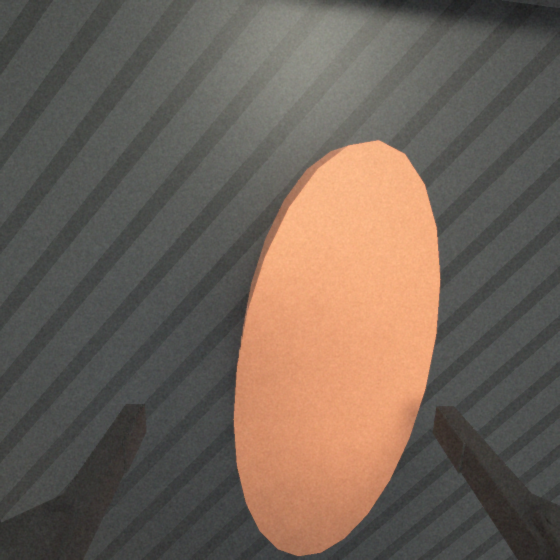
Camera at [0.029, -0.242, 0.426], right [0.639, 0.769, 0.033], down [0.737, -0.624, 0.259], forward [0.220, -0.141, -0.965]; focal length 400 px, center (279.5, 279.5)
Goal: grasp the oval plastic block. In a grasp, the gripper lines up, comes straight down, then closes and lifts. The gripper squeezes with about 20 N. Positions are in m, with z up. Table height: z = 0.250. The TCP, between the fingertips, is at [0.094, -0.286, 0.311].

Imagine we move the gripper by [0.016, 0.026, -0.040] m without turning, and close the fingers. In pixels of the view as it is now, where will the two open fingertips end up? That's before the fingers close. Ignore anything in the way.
[245, 351] and [467, 353]

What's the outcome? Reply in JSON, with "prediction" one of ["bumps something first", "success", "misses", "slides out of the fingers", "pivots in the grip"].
{"prediction": "bumps something first"}
